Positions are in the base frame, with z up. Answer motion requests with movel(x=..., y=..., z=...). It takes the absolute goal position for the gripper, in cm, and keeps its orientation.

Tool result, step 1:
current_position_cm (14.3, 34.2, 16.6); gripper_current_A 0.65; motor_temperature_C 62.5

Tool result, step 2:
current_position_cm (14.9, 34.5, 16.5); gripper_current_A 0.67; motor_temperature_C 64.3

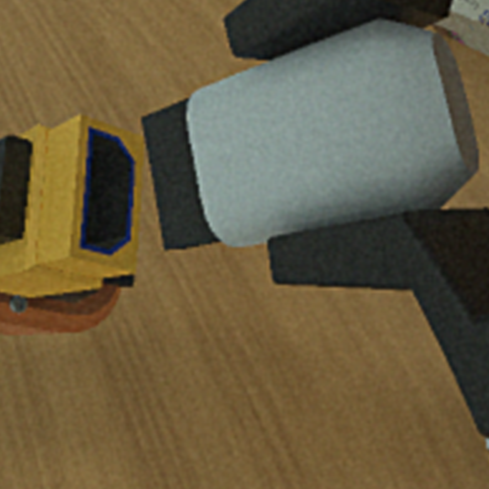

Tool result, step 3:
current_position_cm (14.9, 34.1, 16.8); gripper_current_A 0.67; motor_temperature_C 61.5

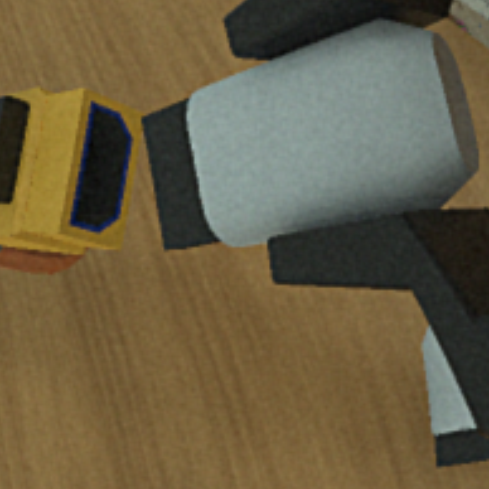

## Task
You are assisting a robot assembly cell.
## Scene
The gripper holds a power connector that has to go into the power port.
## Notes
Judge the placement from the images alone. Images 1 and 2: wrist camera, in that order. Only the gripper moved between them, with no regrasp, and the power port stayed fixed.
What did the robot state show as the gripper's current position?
(14.9, 34.1, 16.8)
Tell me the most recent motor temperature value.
61.5 C
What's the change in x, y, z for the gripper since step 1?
(0.6, -0.1, 0.2)
